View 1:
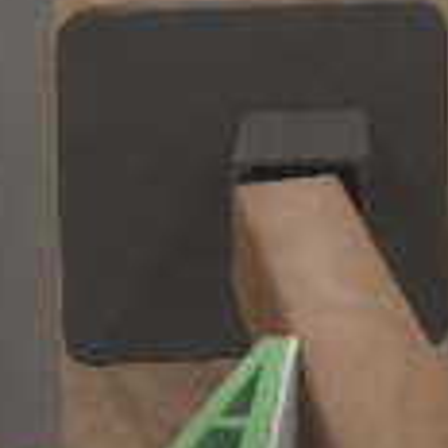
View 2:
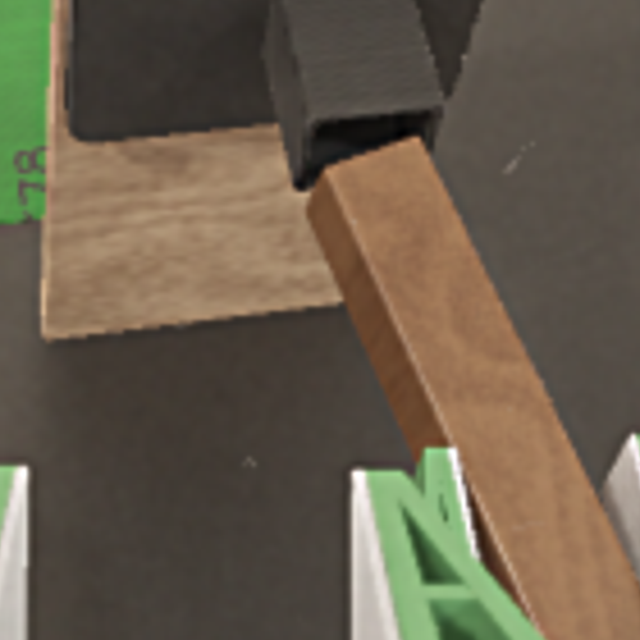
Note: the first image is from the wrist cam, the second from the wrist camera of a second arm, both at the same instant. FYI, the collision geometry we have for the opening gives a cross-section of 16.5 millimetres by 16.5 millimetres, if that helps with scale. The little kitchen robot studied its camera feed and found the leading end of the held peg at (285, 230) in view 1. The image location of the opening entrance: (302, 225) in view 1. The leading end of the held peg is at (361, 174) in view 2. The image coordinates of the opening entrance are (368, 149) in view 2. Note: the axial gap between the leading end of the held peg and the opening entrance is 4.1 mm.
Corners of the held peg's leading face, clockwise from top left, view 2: (323, 168), (420, 135), (396, 179), (302, 212)
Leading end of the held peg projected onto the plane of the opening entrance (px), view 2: (354, 147)
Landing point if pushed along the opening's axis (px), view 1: (286, 219)
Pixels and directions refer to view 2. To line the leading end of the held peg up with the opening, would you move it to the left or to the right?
Right
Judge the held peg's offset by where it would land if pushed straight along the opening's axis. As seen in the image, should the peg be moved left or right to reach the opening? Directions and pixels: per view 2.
Right
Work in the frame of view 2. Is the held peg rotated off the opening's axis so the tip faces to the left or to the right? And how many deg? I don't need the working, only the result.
Left, 11 deg
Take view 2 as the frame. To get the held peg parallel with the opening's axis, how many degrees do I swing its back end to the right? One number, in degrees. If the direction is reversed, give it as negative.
-11
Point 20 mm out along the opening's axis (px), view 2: (403, 283)
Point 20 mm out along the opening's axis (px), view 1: (300, 283)
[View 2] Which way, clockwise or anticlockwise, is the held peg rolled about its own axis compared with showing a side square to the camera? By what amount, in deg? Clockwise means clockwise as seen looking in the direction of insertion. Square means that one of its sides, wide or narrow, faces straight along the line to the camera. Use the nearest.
Clockwise, 21 deg
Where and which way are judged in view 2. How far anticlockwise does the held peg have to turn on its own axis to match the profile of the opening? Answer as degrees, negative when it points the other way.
2
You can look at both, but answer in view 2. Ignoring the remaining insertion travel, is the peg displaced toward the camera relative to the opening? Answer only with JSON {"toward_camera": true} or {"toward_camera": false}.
{"toward_camera": true}
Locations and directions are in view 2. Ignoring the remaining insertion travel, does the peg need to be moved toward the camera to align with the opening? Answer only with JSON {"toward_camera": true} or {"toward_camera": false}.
{"toward_camera": false}
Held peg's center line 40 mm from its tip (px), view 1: (362, 407)
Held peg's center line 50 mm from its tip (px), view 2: (534, 544)
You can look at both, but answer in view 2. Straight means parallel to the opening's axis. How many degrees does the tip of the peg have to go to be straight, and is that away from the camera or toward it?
11°, away from the camera
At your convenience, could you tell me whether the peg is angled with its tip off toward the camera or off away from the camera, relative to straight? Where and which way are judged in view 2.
Toward
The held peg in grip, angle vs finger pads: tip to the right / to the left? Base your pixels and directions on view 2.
Left
